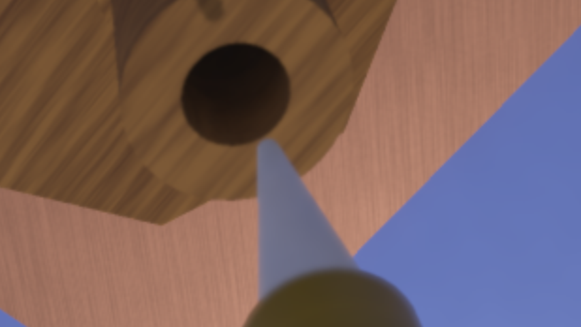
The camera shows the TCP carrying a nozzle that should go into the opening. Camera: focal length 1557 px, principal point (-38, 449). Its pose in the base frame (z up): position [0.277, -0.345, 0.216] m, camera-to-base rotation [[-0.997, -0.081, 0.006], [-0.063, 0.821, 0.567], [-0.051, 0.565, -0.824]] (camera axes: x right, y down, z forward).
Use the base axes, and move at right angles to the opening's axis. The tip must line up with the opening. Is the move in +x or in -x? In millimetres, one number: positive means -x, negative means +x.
-3.0
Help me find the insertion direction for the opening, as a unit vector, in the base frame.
[0.00, 0.00, -1.00]
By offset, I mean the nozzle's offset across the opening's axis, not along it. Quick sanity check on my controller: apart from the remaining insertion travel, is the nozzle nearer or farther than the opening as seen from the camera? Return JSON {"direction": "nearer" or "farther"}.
{"direction": "farther"}
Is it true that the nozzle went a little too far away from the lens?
Yes
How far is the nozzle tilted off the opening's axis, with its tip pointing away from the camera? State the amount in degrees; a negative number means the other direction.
3
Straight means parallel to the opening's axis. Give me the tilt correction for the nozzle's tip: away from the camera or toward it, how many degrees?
Toward the camera, 3°
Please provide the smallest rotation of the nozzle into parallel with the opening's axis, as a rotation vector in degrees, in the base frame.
[-3, -1, 0]
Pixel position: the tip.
(268, 148)
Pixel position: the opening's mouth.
(235, 95)
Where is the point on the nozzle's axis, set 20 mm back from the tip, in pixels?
(291, 227)
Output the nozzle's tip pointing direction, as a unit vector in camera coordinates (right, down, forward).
[0.06, -0.52, 0.85]
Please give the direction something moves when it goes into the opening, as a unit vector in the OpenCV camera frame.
[0.05, -0.56, 0.82]
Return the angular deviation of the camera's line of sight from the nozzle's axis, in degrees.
22
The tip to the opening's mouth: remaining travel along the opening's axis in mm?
7.3 mm
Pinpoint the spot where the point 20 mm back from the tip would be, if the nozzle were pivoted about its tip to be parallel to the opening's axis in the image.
(292, 237)
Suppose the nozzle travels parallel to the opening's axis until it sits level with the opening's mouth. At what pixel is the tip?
(260, 120)
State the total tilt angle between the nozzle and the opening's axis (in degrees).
3
